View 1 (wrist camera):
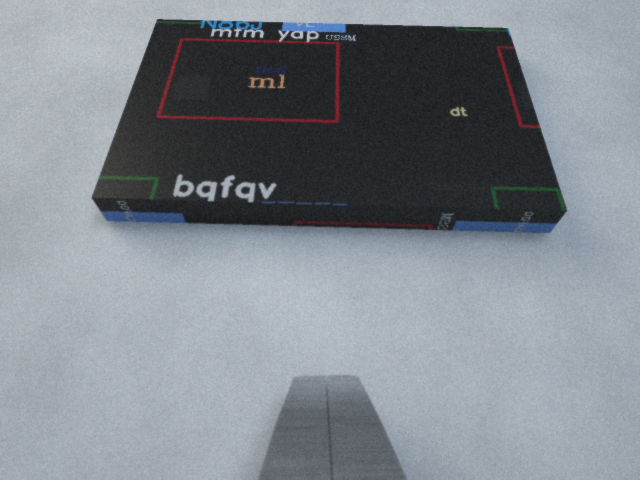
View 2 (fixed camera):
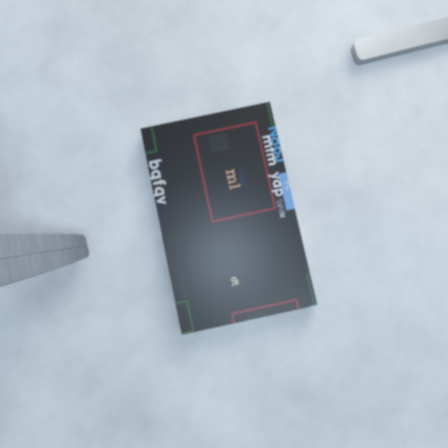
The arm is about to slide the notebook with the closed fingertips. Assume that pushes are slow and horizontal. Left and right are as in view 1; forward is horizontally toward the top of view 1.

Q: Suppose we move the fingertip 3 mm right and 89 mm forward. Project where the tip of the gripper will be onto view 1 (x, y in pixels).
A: [333, 113]

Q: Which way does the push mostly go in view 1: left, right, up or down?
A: up

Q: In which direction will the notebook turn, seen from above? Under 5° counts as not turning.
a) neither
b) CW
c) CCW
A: a
